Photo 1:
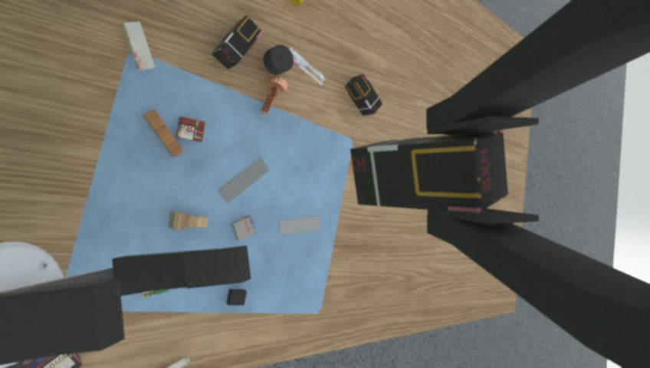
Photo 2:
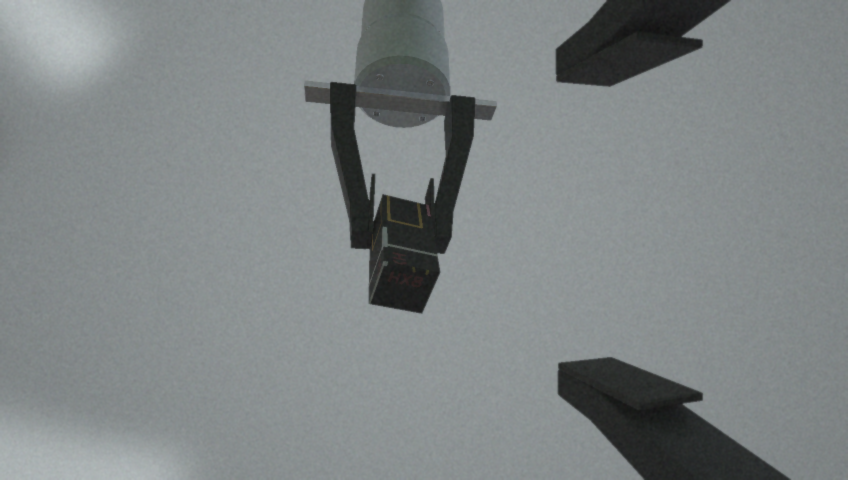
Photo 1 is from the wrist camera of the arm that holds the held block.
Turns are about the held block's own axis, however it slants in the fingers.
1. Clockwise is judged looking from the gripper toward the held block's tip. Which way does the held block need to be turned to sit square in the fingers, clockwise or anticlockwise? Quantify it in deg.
clockwise, 11°
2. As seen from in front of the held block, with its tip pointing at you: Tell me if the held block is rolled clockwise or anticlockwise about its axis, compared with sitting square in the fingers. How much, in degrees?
clockwise, 11°
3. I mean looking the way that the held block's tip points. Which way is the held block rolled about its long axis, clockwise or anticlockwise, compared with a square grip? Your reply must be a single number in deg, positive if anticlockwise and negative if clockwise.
11
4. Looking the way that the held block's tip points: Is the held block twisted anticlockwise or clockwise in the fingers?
anticlockwise
